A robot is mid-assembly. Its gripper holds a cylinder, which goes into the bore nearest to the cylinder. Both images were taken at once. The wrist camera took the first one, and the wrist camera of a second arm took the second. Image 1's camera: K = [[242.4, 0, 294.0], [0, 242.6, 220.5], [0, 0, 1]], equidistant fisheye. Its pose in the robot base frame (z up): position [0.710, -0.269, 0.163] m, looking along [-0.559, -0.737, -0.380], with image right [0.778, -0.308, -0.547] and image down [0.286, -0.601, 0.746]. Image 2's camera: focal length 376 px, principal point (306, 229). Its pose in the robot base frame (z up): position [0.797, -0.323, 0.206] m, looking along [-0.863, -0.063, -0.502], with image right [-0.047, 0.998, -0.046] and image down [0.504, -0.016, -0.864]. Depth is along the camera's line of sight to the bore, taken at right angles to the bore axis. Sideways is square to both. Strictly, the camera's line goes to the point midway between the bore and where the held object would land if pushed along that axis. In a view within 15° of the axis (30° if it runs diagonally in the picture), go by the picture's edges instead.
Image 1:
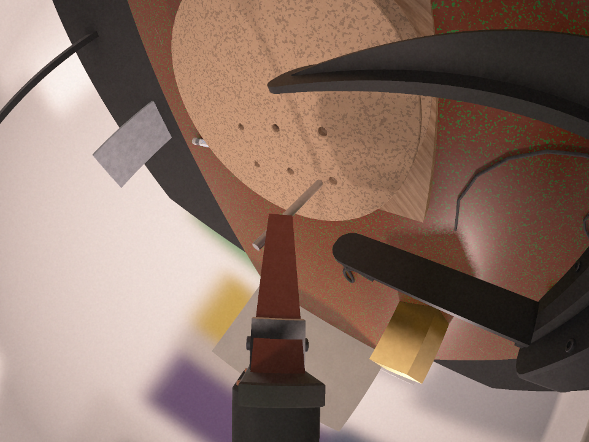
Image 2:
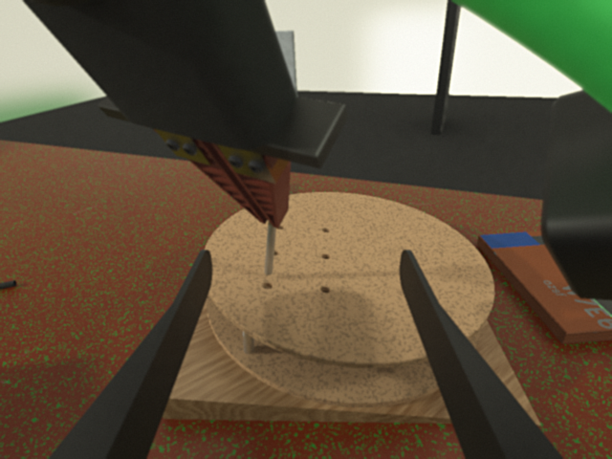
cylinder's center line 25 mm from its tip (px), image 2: (271, 232)
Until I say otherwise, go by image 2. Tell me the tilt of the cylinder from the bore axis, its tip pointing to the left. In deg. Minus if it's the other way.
4.0
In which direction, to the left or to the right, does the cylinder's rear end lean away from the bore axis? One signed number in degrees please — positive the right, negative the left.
4.0
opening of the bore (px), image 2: (267, 285)
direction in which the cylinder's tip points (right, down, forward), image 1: [0.60, -0.63, 0.48]
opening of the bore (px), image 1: (332, 181)
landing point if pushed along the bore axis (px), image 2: (268, 277)
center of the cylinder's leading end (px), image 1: (321, 181)
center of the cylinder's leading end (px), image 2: (268, 274)
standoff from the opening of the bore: 1.8 mm
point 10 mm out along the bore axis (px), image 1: (322, 192)
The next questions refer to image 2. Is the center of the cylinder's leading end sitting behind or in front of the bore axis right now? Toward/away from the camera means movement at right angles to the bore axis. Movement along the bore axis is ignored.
behind
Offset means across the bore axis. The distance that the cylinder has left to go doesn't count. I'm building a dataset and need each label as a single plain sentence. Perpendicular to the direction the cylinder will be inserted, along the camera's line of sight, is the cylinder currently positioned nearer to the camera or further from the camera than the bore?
It is positioned further from the camera.
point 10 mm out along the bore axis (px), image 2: (267, 269)
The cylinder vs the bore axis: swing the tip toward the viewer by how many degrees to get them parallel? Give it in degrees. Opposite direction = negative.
-0.6
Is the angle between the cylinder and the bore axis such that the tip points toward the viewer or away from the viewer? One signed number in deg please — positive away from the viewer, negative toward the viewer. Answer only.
-0.6
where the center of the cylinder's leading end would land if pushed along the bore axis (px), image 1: (322, 179)
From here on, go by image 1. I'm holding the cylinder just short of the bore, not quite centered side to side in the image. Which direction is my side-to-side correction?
Rightward.
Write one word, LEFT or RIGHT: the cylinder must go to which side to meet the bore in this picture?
RIGHT
